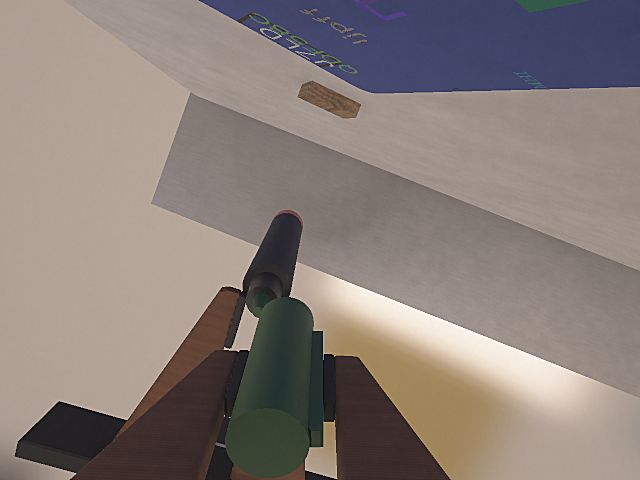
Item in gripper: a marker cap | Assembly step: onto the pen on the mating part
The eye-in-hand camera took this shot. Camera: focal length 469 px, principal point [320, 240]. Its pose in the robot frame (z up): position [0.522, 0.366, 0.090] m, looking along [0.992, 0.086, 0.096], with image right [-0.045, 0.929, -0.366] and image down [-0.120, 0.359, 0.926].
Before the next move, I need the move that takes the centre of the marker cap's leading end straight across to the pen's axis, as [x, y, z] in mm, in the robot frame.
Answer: [0.3, -7.3, 2.2]
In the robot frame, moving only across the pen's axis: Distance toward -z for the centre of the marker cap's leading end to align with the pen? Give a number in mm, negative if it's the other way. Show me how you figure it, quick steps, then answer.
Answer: Move to the right ≈ -7.6 mm, along [-0.02, 0.99, -0.12]
Move away from the viewer ≈ 1.3 mm, along [0.13, 0.12, 0.98]
z: -7.6 × -0.12 + 1.3 × 0.98 = 2.2 mm
Answer: -2.2
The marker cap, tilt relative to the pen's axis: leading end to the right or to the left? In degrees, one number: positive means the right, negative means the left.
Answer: -1
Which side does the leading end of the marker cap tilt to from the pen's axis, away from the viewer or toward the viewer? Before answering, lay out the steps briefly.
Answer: If it were straight, the marker cap would be seen about 24° from end-on
It's seen about 27° from end-on
Its back end leans 27 - 24 = 3° away from the viewer, so its leading end points toward the viewer
Answer: Toward
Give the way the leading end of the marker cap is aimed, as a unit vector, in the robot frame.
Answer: [0.98, -0.02, -0.18]
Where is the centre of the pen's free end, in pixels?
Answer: [258, 312]
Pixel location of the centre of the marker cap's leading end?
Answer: [286, 321]
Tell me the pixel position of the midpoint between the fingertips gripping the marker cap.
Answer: [286, 360]
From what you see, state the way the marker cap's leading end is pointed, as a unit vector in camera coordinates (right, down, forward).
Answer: [0.00, -0.29, 0.96]
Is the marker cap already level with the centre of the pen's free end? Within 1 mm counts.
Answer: No
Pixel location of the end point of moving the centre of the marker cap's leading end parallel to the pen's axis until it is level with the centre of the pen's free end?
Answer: [287, 314]
